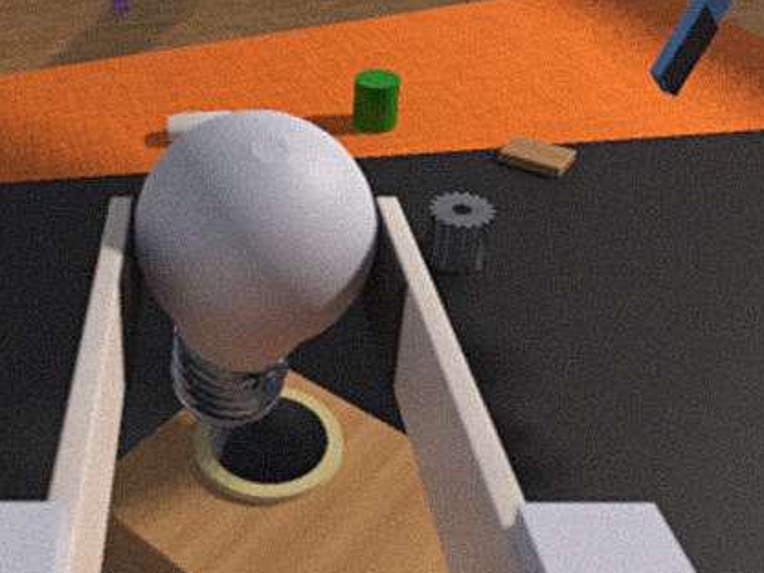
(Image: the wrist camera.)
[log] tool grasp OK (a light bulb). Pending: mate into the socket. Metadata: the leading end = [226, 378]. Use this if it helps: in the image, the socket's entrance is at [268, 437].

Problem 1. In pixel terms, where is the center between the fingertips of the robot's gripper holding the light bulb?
[252, 244]
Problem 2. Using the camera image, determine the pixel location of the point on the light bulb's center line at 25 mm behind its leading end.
[237, 318]
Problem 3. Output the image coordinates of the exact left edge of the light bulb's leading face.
[174, 375]
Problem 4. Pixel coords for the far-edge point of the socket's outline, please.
[266, 394]
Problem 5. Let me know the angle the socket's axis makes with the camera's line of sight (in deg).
42 degrees
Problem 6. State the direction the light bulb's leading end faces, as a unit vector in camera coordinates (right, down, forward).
[-0.07, 0.60, 0.80]
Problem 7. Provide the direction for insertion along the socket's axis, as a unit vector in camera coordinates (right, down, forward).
[0.05, 0.81, 0.59]
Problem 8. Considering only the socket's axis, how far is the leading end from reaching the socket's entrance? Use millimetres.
12.7 mm
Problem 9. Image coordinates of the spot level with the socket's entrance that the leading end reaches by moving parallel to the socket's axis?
[227, 417]
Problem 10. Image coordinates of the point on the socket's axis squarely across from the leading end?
[268, 398]
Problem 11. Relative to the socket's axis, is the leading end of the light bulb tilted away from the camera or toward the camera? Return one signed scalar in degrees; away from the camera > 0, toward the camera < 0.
+17
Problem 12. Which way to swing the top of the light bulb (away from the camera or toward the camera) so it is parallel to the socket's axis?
Away
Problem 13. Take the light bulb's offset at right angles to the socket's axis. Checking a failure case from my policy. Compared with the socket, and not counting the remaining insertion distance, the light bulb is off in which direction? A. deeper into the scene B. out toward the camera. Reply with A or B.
A
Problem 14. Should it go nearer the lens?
Yes
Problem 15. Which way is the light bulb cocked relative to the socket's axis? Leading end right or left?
Left
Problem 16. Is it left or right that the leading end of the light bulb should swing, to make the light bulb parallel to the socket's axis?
Right
